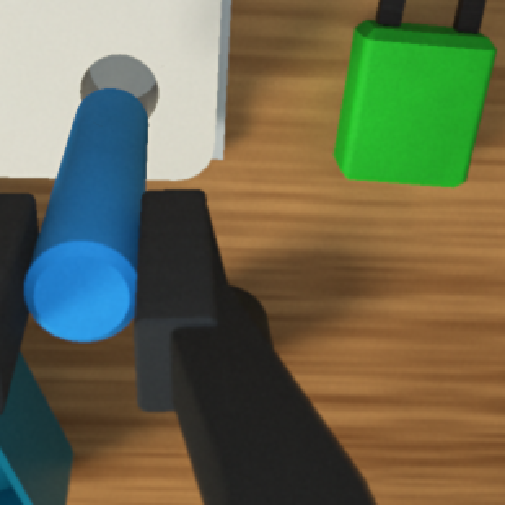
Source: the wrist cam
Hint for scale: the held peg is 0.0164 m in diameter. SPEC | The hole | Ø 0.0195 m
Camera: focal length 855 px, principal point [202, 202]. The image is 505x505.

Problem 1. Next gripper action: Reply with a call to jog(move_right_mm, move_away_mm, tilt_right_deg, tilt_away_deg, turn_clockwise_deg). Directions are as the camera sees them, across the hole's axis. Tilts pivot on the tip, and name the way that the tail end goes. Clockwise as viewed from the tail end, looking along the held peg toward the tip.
jog(0.5, 0.0, 0, 0, 0)
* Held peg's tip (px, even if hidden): [112, 121]
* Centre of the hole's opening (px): [119, 92]
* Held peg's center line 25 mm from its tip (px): [105, 161]
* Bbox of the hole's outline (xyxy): [80, 54, 158, 129]
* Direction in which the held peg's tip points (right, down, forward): [-0.04, -0.40, 0.91]
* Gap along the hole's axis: 23 mm
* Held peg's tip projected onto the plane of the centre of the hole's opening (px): [117, 92]
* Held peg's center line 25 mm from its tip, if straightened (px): [104, 161]
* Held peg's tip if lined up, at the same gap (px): [114, 122]
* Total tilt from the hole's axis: 0.3°
